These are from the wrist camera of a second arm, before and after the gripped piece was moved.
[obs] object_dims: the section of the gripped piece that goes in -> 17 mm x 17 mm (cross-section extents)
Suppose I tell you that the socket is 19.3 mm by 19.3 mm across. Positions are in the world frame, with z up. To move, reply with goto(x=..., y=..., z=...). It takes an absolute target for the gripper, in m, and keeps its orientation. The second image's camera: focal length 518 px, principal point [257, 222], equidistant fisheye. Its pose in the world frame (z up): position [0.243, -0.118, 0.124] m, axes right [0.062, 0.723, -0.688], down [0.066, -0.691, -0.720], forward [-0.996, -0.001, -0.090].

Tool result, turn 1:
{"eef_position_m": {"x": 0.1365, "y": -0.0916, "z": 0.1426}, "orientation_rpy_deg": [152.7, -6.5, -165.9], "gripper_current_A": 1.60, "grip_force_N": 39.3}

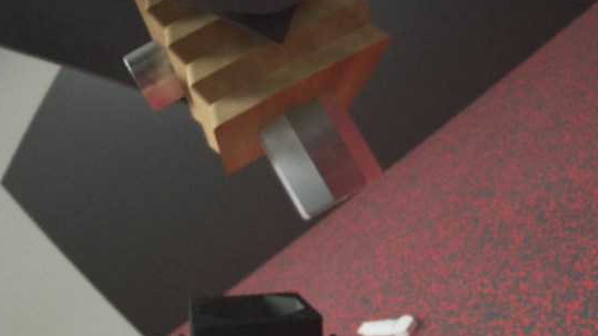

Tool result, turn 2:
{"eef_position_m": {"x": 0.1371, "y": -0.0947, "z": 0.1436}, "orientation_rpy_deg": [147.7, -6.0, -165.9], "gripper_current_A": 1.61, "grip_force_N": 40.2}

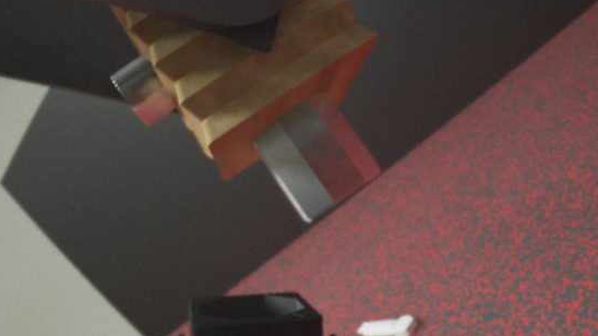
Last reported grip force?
40.2 N
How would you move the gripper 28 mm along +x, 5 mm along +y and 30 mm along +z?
goto(x=0.1651, y=-0.0897, z=0.1736)
